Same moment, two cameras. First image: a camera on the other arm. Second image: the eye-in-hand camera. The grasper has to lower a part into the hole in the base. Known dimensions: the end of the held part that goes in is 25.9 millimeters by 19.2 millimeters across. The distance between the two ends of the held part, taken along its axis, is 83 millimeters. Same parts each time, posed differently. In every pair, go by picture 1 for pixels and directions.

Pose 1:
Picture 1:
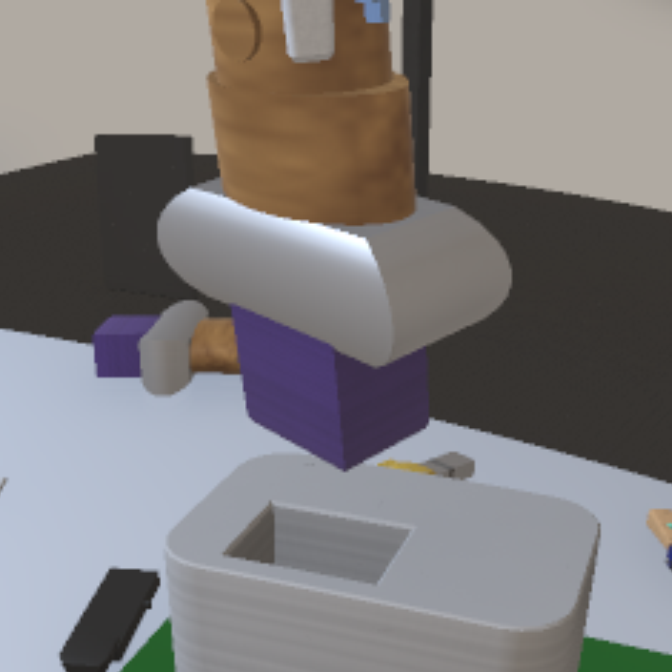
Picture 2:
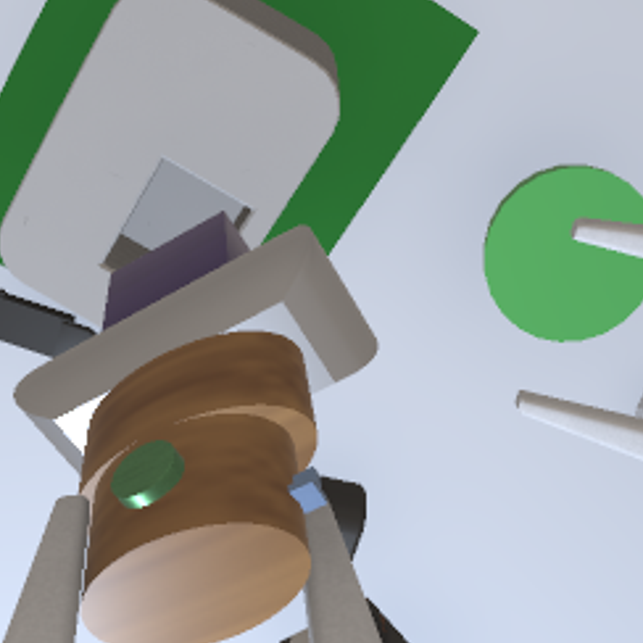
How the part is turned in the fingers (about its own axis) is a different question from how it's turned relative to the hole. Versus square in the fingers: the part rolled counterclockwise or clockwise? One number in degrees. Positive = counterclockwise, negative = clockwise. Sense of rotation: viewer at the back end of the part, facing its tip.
+32

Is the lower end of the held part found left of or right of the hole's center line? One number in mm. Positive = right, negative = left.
+3

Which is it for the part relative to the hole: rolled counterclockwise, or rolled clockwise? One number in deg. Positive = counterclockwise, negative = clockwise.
-29
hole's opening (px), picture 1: x=321, y=539
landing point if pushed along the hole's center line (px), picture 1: x=336, y=558

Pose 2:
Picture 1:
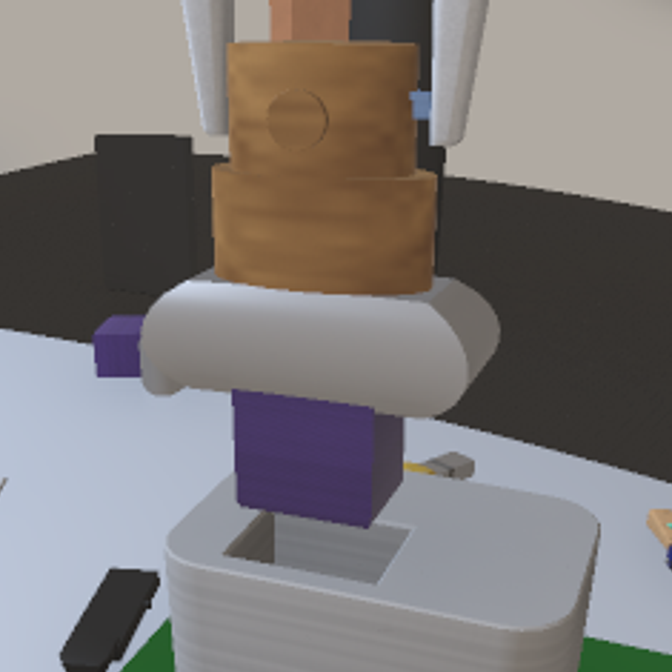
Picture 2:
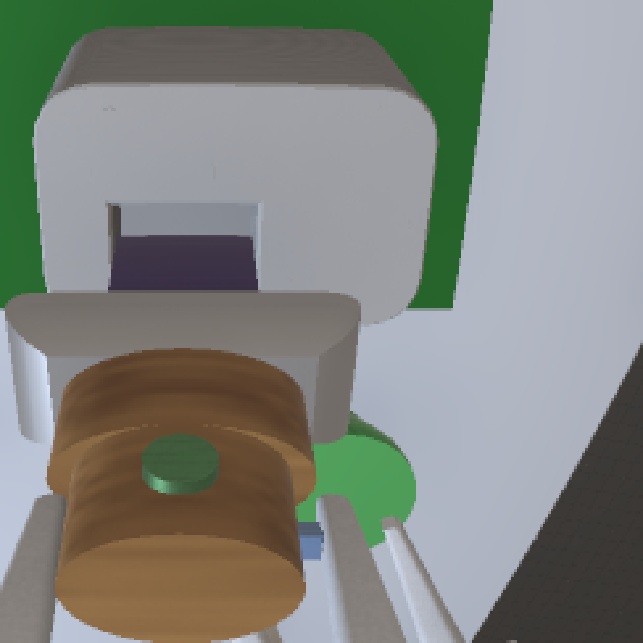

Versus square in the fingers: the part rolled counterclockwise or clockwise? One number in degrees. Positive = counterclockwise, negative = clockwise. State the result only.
0

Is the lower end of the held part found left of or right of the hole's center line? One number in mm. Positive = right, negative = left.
0

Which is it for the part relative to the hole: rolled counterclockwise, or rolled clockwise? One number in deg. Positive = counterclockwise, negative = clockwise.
0
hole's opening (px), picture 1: x=321, y=539
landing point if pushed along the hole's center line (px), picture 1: x=321, y=539

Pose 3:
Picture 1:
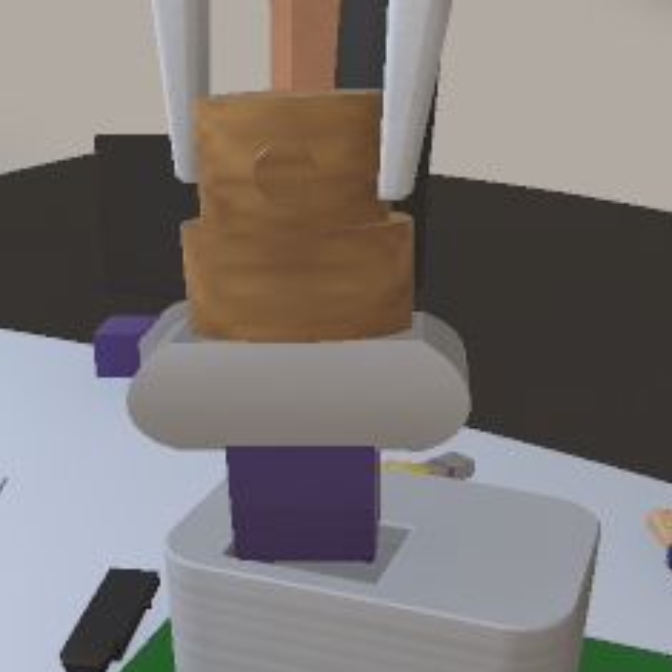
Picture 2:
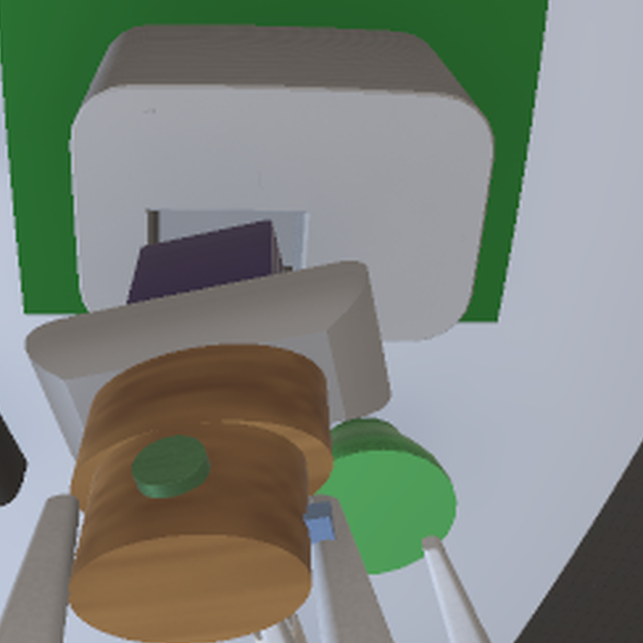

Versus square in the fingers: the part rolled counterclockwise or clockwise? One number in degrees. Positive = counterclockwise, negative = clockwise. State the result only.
+15

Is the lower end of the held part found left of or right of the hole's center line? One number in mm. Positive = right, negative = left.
-2

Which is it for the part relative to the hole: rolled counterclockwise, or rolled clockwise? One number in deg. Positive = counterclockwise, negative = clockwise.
+15
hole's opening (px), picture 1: x=321, y=539
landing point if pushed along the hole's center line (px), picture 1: x=310, y=540

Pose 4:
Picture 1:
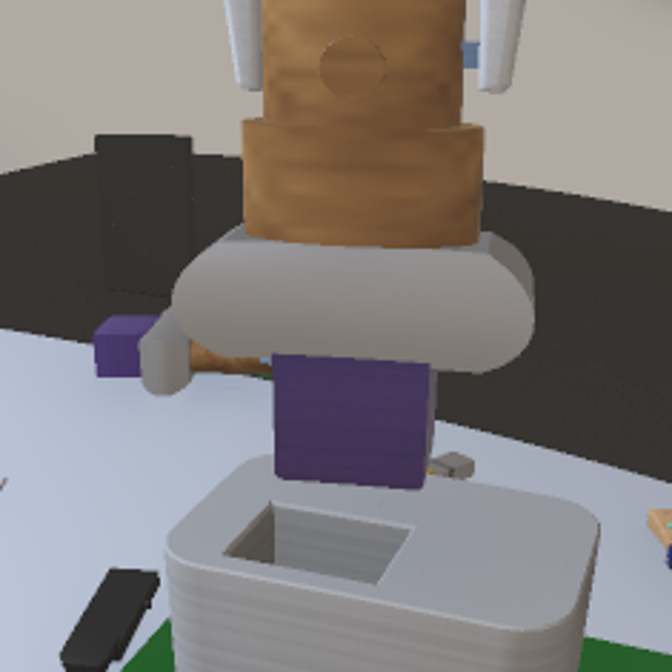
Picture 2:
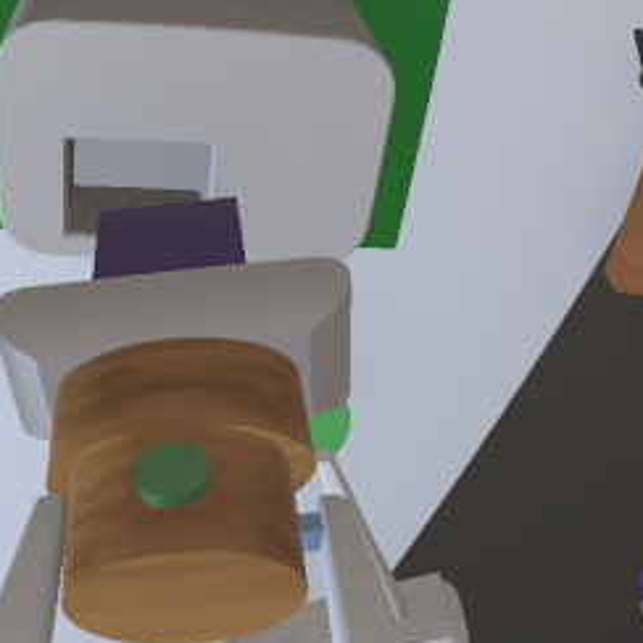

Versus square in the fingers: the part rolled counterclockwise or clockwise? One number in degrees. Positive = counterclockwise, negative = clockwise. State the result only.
+6

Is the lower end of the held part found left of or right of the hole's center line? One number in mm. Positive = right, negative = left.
+6

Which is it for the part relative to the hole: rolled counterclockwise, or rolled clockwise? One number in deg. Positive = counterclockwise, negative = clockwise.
+10
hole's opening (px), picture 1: x=321, y=539
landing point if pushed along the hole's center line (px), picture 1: x=355, y=549
